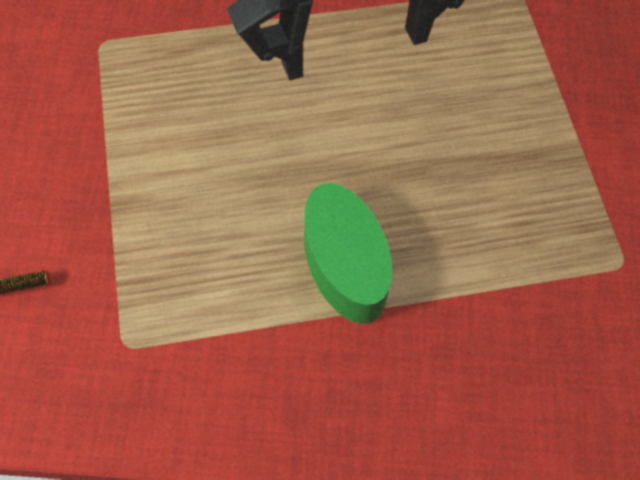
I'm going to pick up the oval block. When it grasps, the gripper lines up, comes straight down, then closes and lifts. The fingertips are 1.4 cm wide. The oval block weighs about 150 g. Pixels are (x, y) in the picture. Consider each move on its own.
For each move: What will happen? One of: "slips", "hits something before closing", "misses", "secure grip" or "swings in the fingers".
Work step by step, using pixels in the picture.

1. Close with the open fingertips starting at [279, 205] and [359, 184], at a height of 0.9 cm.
Way in: clear.
The fingers overlap it by 2.9 cm from their tips.
They meet a corner or a slope.
That's too steep for friction to hold.
Answer: slips

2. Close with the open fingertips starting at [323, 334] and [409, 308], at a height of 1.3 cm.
Way in: clear.
The fingers overlap it by 2.5 cm from their tips.
They meet a corner or a slope.
That's too steep for friction to hold.
Answer: slips

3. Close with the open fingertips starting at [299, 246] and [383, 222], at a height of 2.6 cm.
Way in: clear.
The fingers overlap it by 1.2 cm from their tips.
Width at the pads: 5.2 cm
Once gripped, the pads press on it head-on.
Weight: about 150 g
Center of mass: [346, 252], 1.3 cm horizontally from the middle of where it's gripped
The pads can hold that.
Answer: secure grip

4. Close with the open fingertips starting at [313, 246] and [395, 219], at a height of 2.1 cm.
Way in: a finger hits the oval block at [317, 243].
Answer: hits something before closing

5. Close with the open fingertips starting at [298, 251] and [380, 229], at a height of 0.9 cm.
Way in: clear.
The fingers overlap it by 3.0 cm from their tips.
Width at the pads: 5.2 cm
Once gripped, the pads press on it about 5° from head-on.
Weight: about 150 g
Center of mass: [346, 252], 1.6 cm horizontally from the middle of where it's gripped
The pads can hold that.
Answer: secure grip

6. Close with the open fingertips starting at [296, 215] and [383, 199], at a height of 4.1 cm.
Way in: clear.
Between the pads: nothing. They close 0.3 cm short of it.
Answer: misses
